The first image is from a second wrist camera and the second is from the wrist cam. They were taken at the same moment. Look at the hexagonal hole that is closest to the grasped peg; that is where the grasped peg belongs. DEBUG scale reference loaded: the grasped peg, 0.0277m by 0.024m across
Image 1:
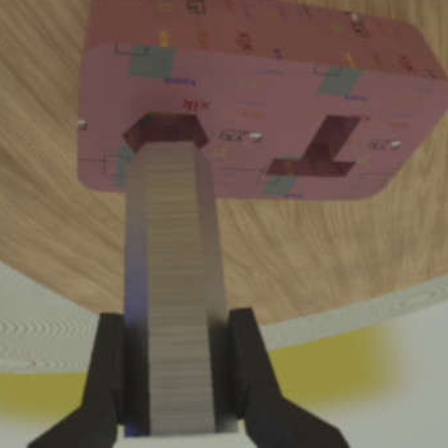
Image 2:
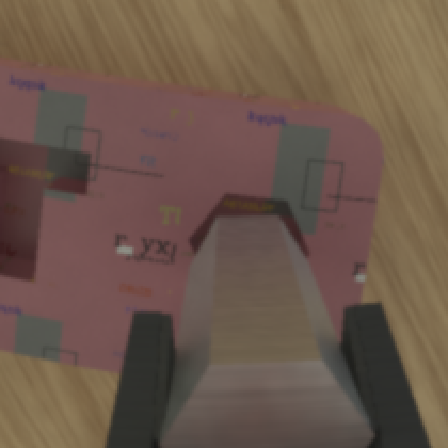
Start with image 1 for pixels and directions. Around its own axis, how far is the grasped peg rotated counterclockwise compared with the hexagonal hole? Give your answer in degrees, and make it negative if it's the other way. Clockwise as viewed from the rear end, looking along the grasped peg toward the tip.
9

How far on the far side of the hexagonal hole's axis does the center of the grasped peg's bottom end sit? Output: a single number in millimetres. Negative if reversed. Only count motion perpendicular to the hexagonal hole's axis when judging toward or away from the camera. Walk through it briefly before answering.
Image 1: tip at (168, 165), hexagonal hole at (166, 138)
Image 2: tip at (249, 265), hexagonal hole at (249, 247)
Let g be the gap along the axis, d the offset away from image 1's camera, and s the offset to the right in image 1
s ≈ 0.5 mm
In image 1 it looks 8.5 mm out along the axis: 0.78 g + 0.63 d = 8.5
In image 2 it looks 4.1 mm out along the axis: 0.27 g - 0.96 d - 0.05 s = 4.1
Solving: g = 11.7 mm, d = -1.0 mm
Answer: -1.0
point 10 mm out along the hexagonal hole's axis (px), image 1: (167, 162)
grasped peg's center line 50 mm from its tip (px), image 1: (175, 315)
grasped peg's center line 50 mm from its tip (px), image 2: (257, 347)
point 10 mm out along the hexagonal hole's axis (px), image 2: (250, 258)
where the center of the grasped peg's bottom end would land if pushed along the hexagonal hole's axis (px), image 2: (247, 251)
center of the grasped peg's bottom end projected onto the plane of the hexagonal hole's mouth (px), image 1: (167, 137)

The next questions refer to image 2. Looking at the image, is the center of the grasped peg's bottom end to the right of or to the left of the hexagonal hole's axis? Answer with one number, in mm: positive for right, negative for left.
-0.5
